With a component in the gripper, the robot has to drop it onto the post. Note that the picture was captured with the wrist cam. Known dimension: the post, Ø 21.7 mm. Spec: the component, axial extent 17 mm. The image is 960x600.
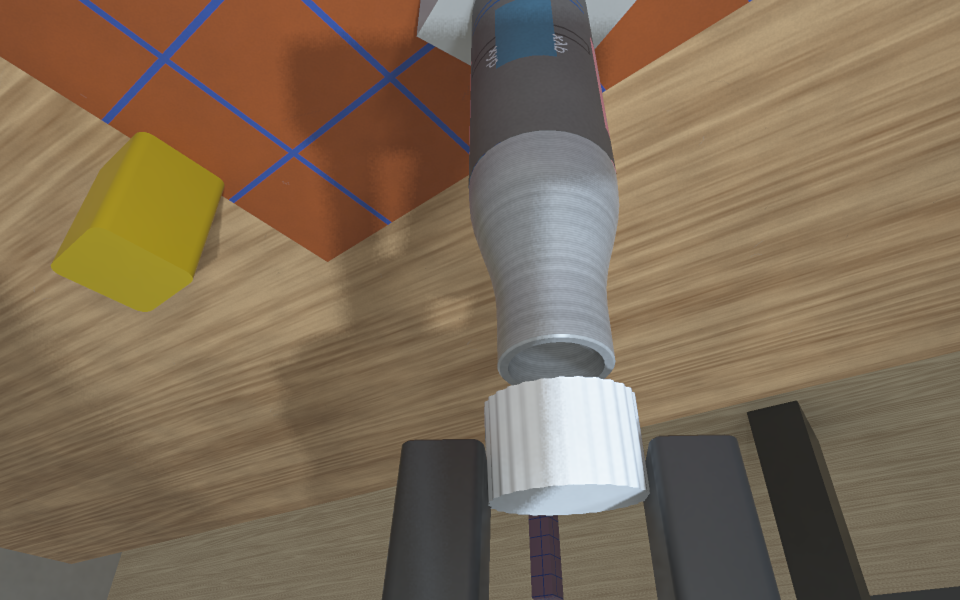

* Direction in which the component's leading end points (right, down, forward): [-0.03, -0.88, 0.48]
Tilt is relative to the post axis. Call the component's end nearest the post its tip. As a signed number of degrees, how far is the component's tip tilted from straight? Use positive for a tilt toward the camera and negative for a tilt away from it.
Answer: +8.5°
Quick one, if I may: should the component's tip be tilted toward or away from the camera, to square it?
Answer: Away
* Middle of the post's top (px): x=556, y=367
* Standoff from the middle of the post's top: 6.6 mm
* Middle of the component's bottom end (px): x=558, y=403
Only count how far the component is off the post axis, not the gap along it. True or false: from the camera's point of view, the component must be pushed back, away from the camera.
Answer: False
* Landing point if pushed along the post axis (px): x=556, y=371
